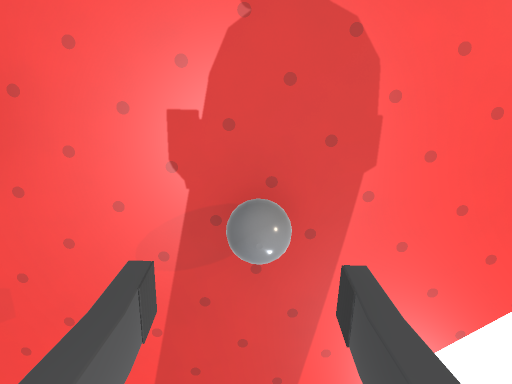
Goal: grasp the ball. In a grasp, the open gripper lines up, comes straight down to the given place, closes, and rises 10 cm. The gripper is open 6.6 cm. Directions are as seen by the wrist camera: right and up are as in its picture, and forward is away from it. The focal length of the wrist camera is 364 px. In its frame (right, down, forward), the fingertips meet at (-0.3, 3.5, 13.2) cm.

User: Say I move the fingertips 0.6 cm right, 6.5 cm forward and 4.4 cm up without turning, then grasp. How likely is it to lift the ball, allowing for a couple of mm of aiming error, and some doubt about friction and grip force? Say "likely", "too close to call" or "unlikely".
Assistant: unlikely
